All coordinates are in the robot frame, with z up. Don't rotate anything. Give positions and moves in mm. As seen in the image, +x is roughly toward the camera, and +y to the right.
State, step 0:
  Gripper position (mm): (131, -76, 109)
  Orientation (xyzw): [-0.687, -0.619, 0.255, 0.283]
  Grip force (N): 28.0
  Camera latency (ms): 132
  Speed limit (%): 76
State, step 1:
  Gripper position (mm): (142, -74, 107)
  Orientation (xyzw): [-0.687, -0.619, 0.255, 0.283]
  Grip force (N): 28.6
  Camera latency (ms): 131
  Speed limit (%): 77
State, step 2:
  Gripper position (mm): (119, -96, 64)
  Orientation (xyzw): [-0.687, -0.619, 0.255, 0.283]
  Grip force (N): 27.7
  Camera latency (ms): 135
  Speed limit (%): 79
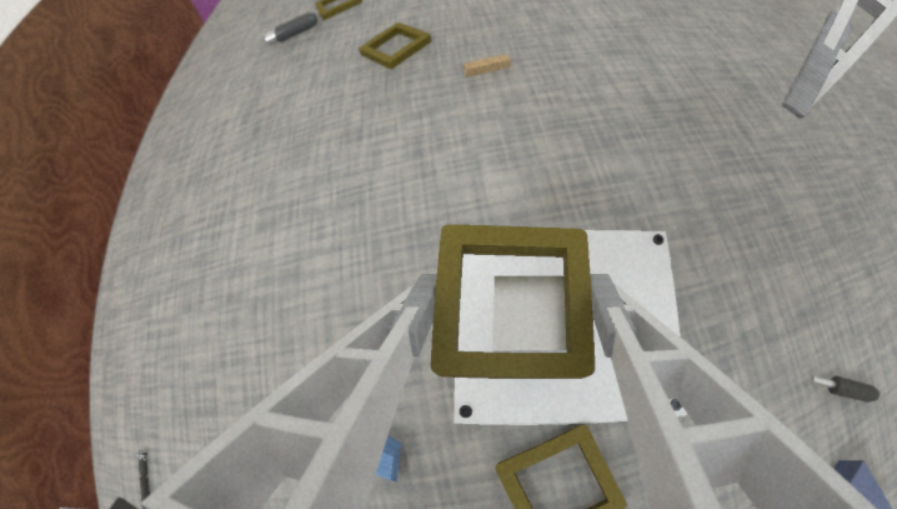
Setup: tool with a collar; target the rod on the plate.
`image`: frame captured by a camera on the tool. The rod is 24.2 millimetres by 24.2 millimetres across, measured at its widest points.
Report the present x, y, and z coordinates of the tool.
(119, -96, 64)
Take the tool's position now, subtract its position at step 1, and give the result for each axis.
(-23, -22, -43)
